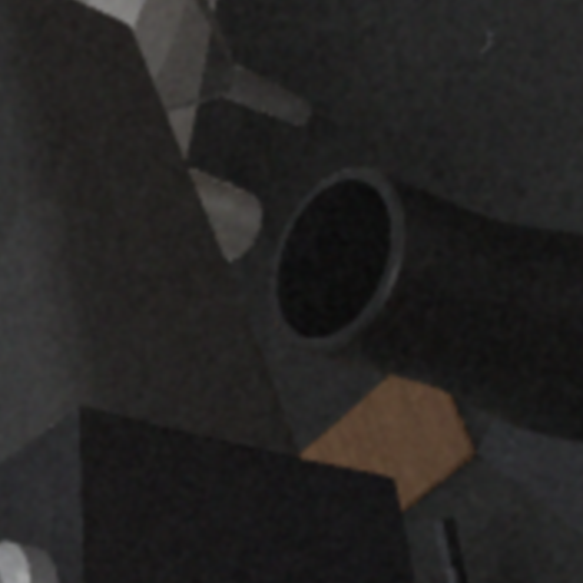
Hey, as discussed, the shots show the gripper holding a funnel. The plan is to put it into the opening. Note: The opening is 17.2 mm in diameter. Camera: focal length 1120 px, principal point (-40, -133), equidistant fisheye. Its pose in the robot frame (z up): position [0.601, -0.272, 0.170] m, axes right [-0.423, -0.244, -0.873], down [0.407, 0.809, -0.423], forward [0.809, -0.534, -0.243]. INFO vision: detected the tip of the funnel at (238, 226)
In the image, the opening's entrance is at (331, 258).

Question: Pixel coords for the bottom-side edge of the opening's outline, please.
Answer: (300, 335)
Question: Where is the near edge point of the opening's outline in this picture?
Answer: (383, 275)
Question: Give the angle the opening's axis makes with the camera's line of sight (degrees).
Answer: 51°
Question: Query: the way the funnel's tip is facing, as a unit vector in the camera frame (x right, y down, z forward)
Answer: [0.88, 0.42, 0.24]
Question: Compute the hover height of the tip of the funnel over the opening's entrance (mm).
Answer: 10 mm
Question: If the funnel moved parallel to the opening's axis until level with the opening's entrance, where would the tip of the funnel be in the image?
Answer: (314, 253)
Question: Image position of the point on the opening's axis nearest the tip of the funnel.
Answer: (255, 230)
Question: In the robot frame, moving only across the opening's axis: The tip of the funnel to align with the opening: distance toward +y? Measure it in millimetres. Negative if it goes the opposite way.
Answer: +1
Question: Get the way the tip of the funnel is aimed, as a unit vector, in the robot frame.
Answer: [-0.01, 0.00, -1.00]
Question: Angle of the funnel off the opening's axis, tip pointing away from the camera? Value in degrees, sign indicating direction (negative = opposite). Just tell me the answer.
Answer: 0
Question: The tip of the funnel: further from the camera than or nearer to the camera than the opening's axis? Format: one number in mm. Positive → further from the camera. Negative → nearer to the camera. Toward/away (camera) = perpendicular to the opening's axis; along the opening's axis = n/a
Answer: +3
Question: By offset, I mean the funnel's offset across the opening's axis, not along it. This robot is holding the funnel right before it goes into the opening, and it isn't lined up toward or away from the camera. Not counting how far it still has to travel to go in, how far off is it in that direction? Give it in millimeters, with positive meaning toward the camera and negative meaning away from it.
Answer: -3 mm
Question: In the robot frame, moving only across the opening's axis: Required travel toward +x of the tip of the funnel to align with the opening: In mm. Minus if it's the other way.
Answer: -3
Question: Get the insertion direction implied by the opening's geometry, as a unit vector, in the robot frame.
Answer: [0.00, 0.00, -1.00]
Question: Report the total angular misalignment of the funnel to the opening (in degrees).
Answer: 1°
